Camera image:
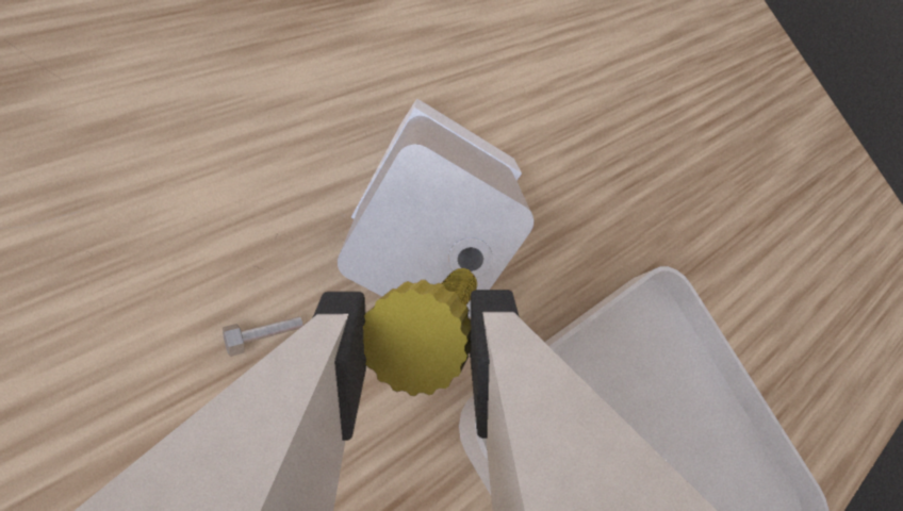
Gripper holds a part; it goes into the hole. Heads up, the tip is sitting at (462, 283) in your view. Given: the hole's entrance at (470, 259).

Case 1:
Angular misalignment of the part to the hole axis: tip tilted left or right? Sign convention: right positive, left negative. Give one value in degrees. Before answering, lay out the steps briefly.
Tip at (462, 283)
50 mm back along its center line: (418, 336)
If it were straight, that would be at (470, 380)
The difference has a component of 46.4 px left
At about 4.46 px/mm, that's 46.4 / 4.46 = 10.4 mm
Its back end leans asin(10.4 / 50) = 12° that way, so its tip points right
Final answer: 12
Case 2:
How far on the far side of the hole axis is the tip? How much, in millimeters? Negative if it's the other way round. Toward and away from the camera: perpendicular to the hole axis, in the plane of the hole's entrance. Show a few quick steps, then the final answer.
Tip at (462, 283), hole at (470, 259)
Gap along the axis ≈ 46.1 mm
Pushed straight in, it lands at (457, 230)
Its miss has a component of 30.1 px toward the camera
Scale that way ≈ 2.4 px/mm
Offset = 30.1 / 2.4 = 12.5 mm
Final answer: -12.5
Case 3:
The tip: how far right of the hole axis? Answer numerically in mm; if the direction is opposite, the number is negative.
-3.7
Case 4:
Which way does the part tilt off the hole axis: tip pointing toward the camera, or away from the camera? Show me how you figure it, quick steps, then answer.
Tip at (462, 283)
50 mm back along its center line: (418, 336)
If it were straight, that would be at (470, 380)
The difference has a component of 43.3 px toward the camera
At about 3.79 px/mm, that's 43.3 / 3.79 = 11.4 mm
Its back end leans asin(11.4 / 50) = 13° that way, so its tip points away from the camera
Final answer: Away
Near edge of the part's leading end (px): (461, 268)
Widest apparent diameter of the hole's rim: 27 px
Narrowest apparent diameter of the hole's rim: 24 px
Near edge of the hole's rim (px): (469, 247)
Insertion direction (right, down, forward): [-0.02, -0.39, 0.92]
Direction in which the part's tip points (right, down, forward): [0.21, -0.19, 0.96]
